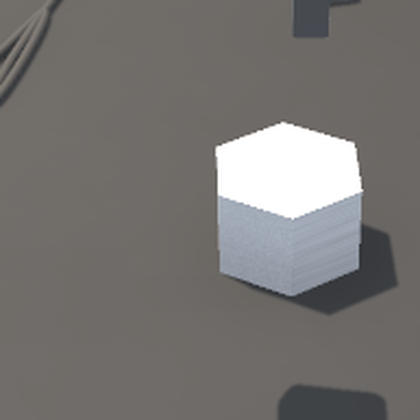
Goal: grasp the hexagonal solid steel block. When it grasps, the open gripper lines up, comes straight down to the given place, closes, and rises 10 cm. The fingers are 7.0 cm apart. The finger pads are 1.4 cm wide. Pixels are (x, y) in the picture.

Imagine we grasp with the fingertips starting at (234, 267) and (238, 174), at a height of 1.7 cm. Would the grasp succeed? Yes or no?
No
